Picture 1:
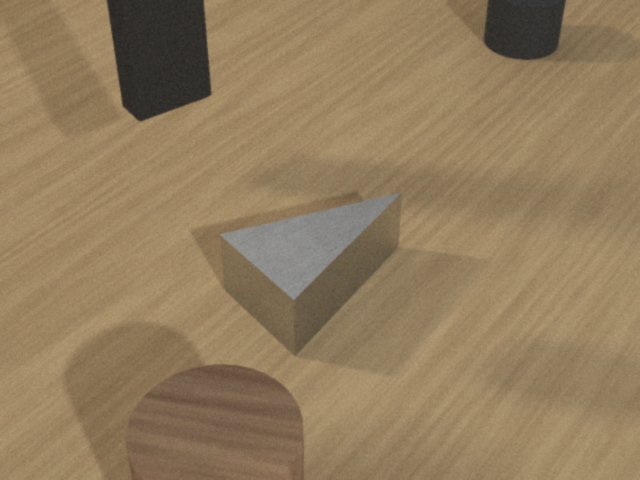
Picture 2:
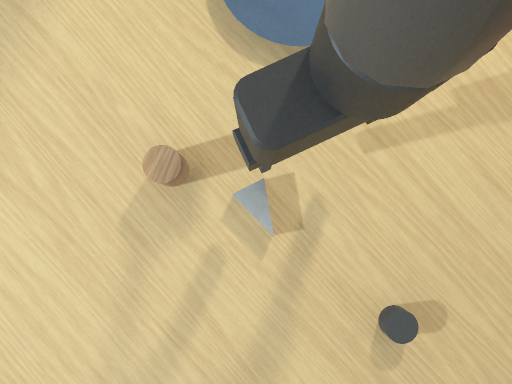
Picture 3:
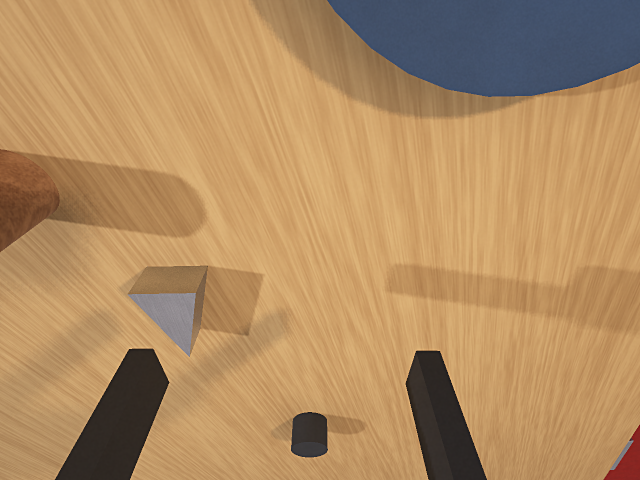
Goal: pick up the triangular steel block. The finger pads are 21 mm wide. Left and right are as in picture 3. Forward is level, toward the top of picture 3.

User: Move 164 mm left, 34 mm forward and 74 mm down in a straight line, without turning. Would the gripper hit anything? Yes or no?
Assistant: Yes
